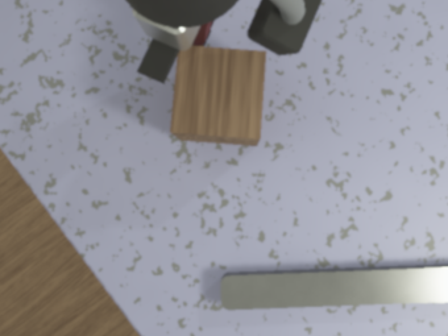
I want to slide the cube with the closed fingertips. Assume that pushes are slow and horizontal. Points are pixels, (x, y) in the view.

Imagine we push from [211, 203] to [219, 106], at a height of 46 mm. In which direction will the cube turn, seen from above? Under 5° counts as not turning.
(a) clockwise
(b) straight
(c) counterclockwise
b
